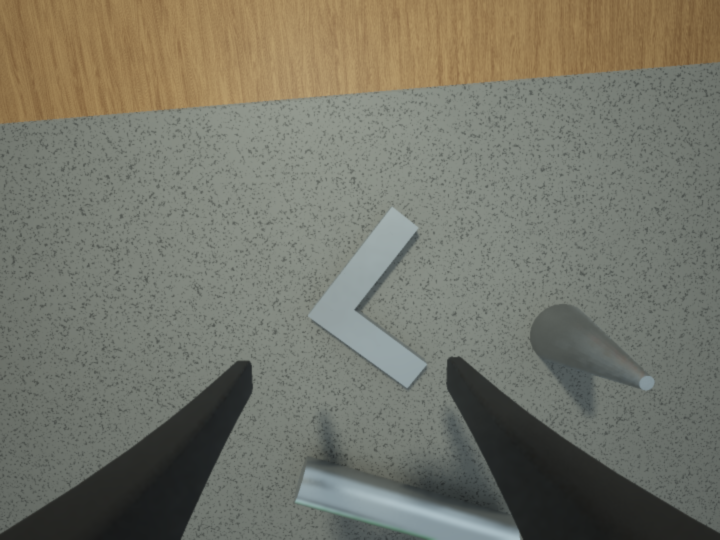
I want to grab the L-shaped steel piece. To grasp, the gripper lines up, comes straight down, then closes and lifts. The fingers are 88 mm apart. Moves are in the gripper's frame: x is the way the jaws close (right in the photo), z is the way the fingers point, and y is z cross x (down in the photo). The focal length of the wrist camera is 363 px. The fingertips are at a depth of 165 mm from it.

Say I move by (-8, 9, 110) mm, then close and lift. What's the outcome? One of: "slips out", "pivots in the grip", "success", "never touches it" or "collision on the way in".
success

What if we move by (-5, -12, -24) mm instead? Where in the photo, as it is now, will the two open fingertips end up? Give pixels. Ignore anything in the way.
(220, 375) and (450, 371)

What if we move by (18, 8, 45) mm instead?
(305, 353) and (456, 350)

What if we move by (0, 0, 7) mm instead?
(256, 369) and (442, 365)

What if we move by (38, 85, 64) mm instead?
(341, 453) and (473, 450)

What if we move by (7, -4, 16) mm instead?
(275, 353) and (452, 350)

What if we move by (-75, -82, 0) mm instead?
(57, 190) and (274, 189)

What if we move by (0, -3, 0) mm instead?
(251, 369) and (446, 365)

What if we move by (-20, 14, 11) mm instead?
(217, 393) and (399, 389)
